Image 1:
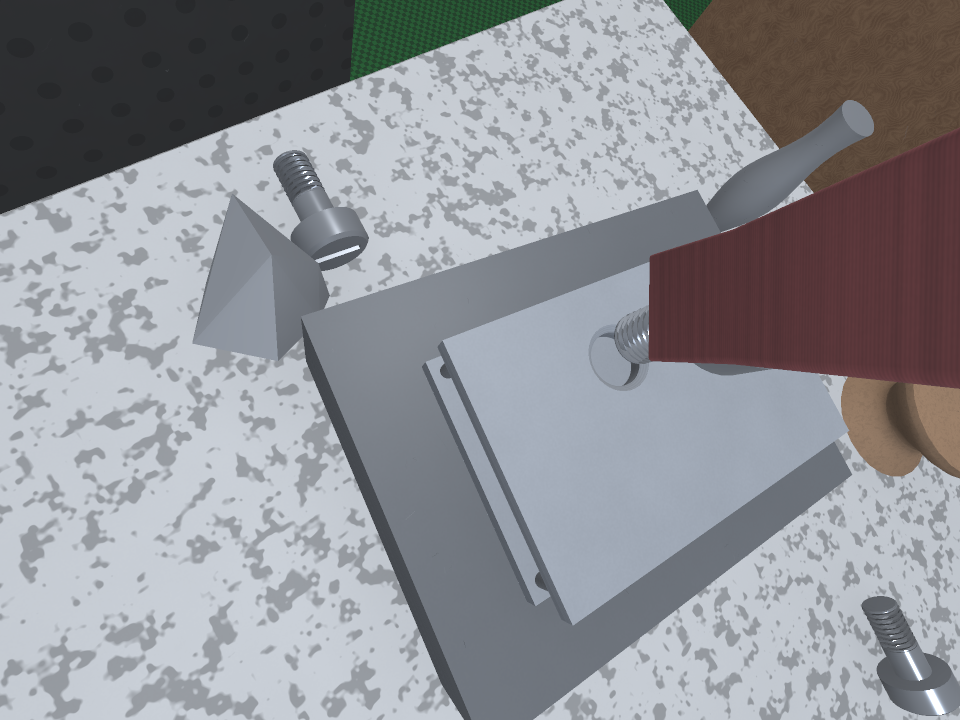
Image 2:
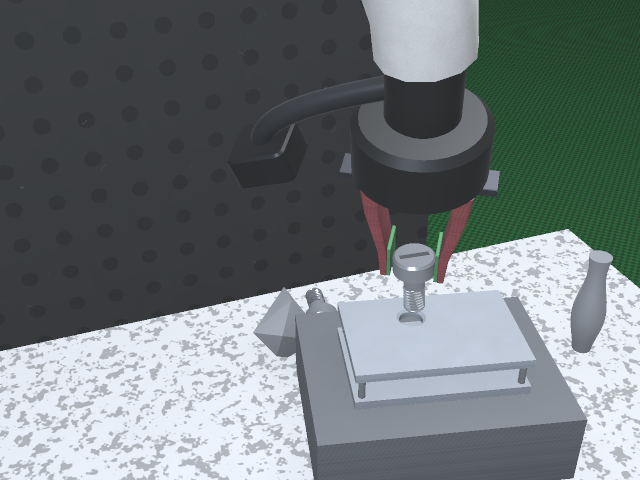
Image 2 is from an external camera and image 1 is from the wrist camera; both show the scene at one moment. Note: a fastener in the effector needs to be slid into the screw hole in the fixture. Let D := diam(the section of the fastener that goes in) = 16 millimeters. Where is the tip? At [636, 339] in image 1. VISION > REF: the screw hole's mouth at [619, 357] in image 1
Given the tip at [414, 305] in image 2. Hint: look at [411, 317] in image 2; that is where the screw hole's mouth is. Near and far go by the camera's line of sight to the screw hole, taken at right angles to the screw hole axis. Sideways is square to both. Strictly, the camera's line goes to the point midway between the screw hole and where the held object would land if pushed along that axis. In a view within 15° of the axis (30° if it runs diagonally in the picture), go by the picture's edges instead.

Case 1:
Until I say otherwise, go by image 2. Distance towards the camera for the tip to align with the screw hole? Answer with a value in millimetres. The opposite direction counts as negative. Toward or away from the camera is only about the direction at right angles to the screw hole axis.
3
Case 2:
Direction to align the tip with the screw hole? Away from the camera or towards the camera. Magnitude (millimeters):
Towards, 3 mm
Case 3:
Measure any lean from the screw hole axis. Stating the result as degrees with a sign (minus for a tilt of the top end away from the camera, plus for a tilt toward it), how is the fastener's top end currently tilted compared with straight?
+6°
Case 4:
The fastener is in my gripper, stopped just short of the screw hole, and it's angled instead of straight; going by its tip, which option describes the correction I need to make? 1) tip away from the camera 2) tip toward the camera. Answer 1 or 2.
2
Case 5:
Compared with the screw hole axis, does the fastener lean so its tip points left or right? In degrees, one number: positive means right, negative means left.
3
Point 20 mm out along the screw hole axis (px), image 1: [660, 338]
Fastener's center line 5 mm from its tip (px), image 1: [646, 335]
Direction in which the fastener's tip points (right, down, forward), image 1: [-0.26, 0.15, 0.95]
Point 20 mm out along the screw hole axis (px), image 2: [412, 295]
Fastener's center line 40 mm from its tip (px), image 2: [414, 263]
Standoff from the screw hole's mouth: 8 mm
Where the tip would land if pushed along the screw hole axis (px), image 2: [413, 314]
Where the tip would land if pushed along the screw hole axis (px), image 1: [621, 346]
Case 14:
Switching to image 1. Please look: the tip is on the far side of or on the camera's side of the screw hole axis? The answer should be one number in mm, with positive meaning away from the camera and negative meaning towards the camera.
3
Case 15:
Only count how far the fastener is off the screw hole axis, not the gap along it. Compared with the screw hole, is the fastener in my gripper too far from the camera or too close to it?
It's too far from the camera.
